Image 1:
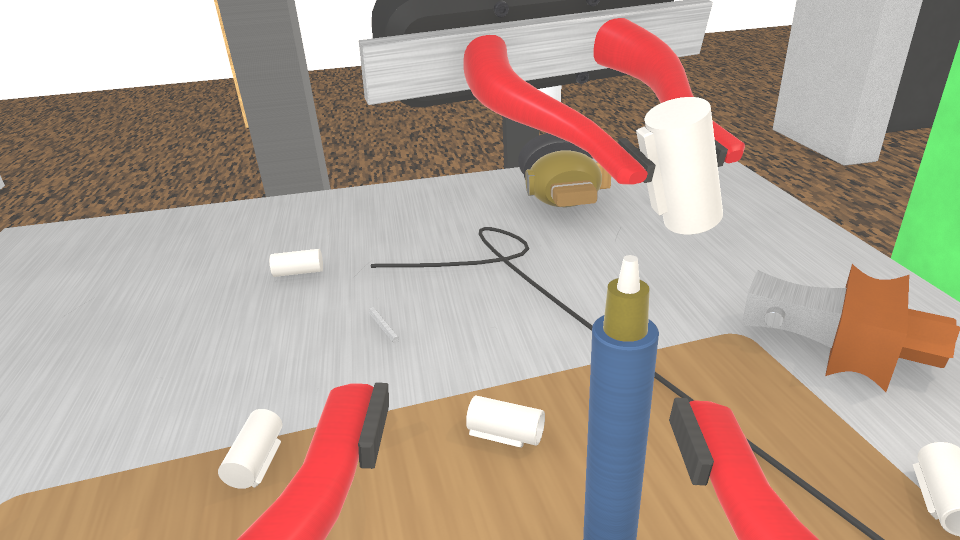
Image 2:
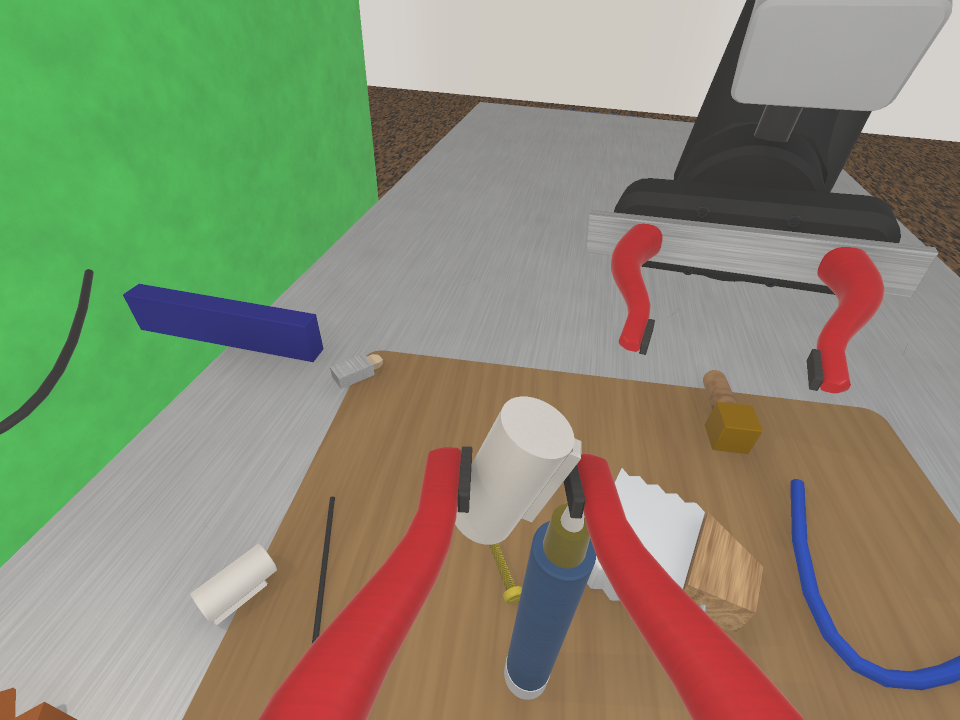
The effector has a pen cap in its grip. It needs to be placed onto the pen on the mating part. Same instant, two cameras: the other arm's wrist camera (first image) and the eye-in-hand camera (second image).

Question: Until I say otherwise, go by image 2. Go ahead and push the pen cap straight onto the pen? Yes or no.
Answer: No. Swing the pen cap's upper end 17° to the left and 5° toward the viewer, pivoting on its leading end. Move the pen cap 22.2 mm to the right and 11.8 mm away from the viewer. Then push it straight on.
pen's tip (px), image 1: [630, 258]
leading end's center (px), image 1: [693, 217]
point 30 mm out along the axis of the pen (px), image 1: [639, 147]
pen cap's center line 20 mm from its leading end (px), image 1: [683, 155]
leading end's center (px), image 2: [481, 513]
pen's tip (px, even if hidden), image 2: [578, 502]
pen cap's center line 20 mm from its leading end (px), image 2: [514, 463]
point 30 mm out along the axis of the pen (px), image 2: [602, 422]
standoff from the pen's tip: 3.5 mm
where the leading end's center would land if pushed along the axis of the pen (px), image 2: [481, 521]
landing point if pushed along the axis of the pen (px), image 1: [691, 228]
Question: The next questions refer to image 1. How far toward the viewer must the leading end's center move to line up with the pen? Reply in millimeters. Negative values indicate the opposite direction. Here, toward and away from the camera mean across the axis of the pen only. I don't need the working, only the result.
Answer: 20.2
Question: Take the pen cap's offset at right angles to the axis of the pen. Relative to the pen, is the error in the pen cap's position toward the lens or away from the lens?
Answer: Away from the lens
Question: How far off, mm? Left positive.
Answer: -14.9 mm
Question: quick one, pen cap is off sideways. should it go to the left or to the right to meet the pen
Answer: to the left
